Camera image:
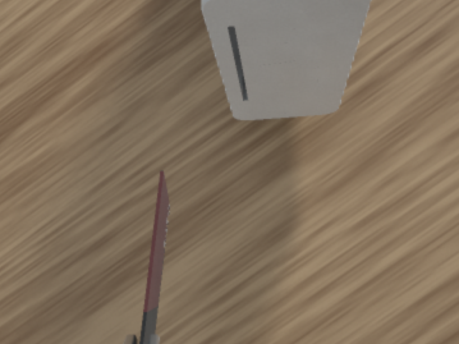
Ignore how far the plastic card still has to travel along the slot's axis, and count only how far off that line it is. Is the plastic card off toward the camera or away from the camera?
toward the camera
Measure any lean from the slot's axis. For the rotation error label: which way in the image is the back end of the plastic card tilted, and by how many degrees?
Left, 8°
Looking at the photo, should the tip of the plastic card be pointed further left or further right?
It should be pointed further left.
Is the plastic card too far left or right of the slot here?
left
